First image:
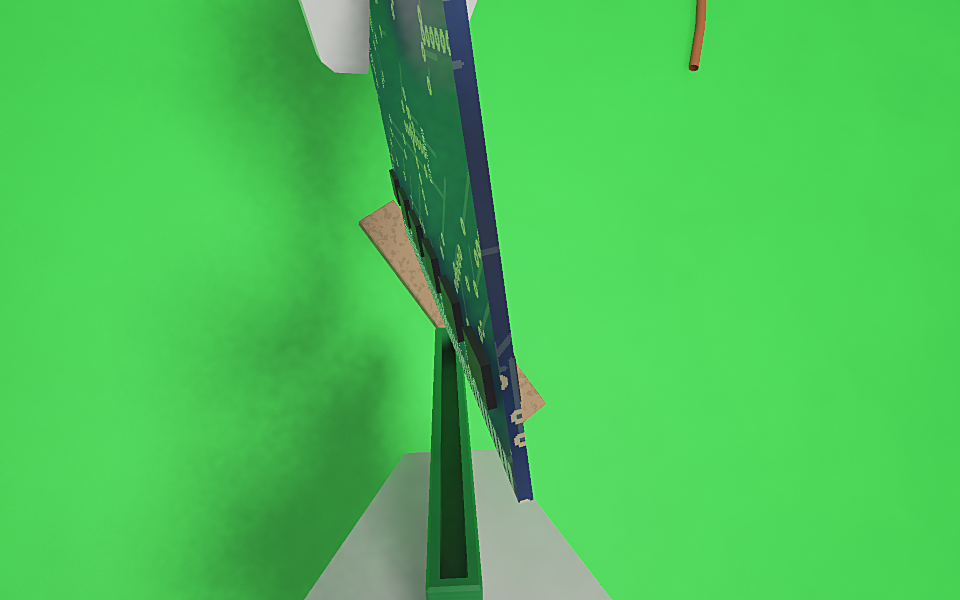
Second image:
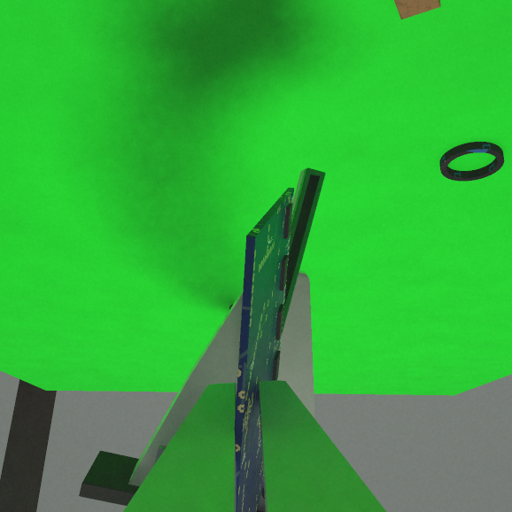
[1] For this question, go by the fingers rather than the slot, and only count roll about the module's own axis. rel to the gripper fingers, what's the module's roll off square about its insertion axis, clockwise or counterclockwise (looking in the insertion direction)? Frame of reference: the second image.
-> clockwise
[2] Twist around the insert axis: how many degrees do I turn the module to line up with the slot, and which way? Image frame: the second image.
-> 10°, clockwise
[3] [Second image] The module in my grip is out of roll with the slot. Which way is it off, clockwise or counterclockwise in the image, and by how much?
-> Counterclockwise, by 10°.
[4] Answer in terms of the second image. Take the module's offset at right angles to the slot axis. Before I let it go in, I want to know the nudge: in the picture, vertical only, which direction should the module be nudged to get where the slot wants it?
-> Up
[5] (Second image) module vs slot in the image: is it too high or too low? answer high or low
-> low
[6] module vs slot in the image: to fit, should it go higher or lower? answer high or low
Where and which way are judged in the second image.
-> high
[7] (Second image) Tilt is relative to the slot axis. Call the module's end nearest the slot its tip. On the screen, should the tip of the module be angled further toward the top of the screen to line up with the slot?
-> No
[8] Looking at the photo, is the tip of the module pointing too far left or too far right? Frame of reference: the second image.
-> It's pointing too far right.
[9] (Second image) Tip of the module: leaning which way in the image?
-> Right
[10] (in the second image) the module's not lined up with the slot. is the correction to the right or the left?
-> to the right
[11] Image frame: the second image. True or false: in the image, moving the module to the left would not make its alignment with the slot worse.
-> False
